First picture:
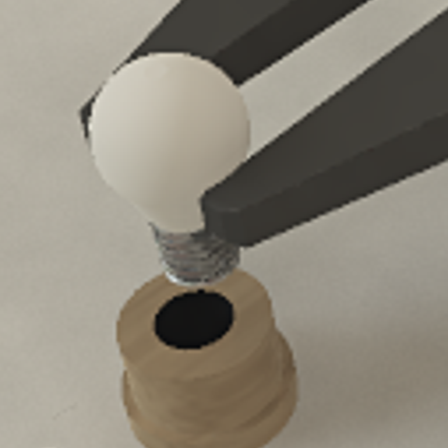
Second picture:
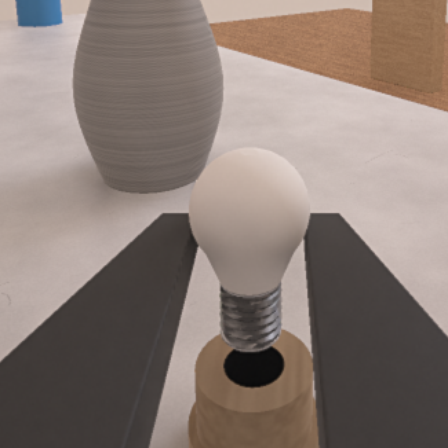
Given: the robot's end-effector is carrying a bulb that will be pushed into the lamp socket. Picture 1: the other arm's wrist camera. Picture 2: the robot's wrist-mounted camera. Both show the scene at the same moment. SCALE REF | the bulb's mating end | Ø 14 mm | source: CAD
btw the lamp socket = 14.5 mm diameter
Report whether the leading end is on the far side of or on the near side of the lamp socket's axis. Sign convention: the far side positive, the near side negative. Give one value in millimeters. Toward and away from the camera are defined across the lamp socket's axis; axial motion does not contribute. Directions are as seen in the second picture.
-4.0

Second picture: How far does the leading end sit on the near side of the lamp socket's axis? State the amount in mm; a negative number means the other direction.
4.0

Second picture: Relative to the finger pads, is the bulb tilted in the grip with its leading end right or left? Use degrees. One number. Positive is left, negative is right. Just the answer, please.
0
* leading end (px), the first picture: [201, 261]
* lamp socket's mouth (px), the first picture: [194, 319]
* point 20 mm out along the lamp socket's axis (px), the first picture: [174, 239]
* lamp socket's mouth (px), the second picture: [254, 364]
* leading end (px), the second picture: [251, 331]
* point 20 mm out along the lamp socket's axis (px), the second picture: [253, 288]
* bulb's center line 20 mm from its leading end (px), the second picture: [250, 250]
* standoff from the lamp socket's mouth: 11.8 mm
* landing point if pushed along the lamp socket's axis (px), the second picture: [251, 377]
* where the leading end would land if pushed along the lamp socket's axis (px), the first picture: [212, 307]
